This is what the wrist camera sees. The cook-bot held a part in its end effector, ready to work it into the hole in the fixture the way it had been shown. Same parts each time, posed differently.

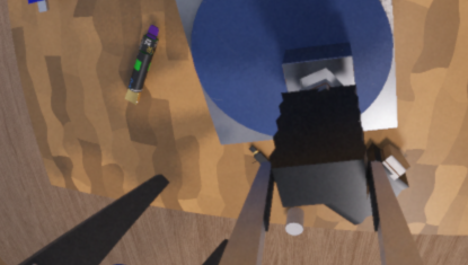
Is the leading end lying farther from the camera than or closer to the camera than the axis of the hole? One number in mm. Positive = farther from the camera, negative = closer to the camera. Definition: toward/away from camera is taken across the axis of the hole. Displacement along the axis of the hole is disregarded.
0.0
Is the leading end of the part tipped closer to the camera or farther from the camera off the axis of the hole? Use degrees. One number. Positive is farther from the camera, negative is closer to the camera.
0
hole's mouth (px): (321, 89)
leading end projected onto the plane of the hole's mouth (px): (321, 89)

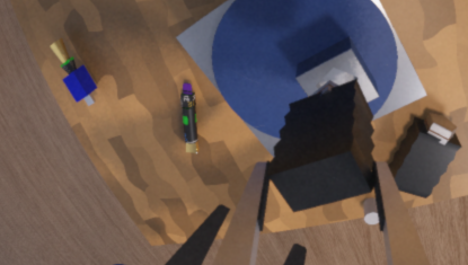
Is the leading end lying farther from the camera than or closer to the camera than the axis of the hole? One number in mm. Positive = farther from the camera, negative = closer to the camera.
-6.1
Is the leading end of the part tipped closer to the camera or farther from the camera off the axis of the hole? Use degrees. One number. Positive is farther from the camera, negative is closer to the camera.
2
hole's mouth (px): (338, 87)
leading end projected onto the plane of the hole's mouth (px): (332, 79)

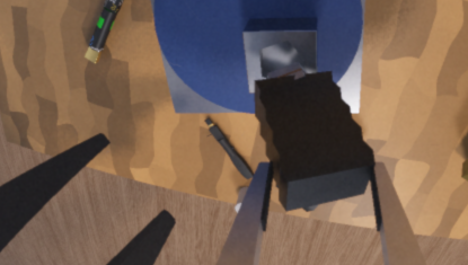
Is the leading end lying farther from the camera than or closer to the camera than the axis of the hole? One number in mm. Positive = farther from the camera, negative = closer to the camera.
3.8
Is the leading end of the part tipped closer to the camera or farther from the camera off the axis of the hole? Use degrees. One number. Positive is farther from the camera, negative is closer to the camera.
-9
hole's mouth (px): (281, 63)
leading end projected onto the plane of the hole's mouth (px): (289, 71)

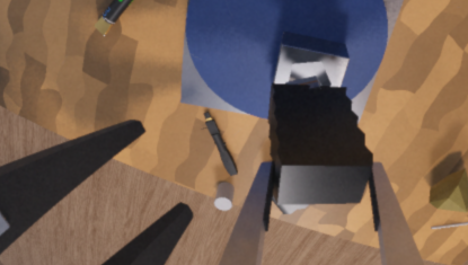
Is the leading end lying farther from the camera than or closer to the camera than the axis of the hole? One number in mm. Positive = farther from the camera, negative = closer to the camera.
-0.9
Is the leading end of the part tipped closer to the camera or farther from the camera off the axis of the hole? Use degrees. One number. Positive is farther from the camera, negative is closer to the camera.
-1
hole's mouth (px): (308, 80)
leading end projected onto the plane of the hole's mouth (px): (304, 79)

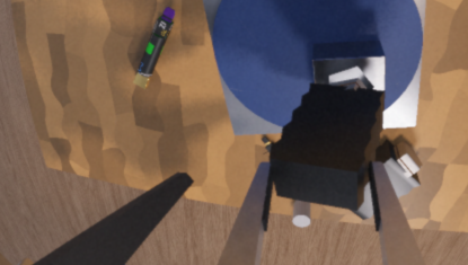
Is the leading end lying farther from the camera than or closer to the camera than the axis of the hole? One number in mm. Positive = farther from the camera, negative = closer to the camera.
0.0
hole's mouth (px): (349, 87)
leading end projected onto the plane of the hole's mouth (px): (349, 87)

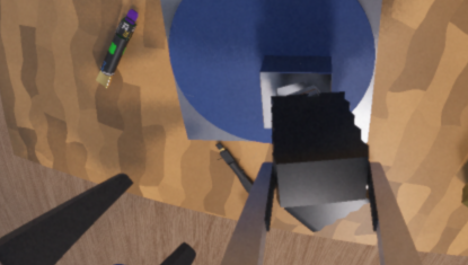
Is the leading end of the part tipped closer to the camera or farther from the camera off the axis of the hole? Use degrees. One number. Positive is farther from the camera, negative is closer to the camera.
7
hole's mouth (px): (296, 102)
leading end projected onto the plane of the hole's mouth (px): (307, 102)

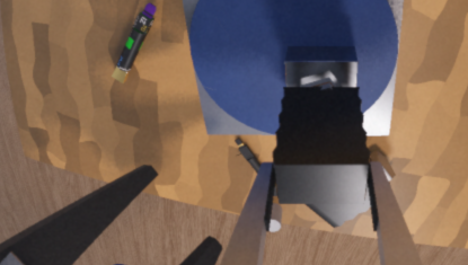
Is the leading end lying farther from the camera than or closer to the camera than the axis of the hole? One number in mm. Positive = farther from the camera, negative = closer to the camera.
0.0
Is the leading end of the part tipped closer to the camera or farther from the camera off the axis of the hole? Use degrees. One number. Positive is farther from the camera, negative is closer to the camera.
0
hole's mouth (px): (321, 91)
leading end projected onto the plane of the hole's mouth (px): (321, 91)

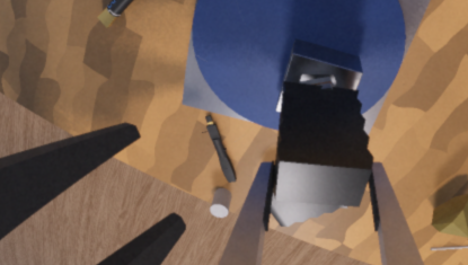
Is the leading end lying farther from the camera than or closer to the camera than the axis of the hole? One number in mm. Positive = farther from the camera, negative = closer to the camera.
0.0
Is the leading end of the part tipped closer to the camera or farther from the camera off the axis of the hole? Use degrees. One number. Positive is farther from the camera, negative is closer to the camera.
-1
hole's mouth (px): (318, 92)
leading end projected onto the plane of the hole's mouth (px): (317, 92)
